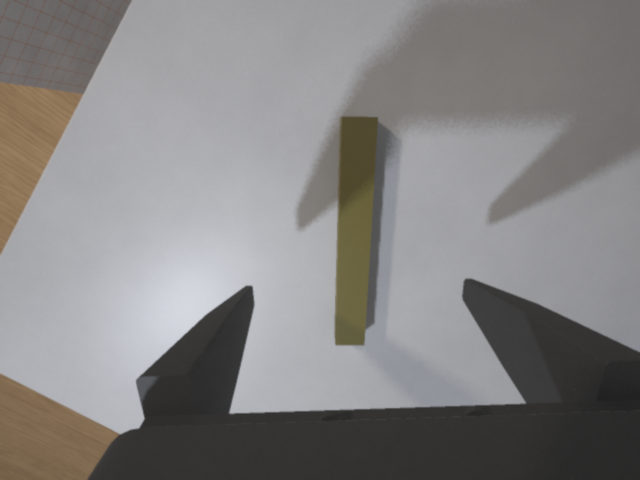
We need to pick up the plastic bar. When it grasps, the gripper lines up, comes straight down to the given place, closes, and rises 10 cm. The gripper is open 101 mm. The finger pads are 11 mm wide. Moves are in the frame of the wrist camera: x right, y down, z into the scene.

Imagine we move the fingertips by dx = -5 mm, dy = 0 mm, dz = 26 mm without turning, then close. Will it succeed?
No

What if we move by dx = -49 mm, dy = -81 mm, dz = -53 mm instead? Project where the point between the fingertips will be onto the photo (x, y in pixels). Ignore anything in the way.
(226, 70)

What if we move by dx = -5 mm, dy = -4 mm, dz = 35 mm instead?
(342, 275)

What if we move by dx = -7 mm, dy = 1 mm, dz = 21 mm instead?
(341, 287)

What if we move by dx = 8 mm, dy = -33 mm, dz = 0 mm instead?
(375, 223)
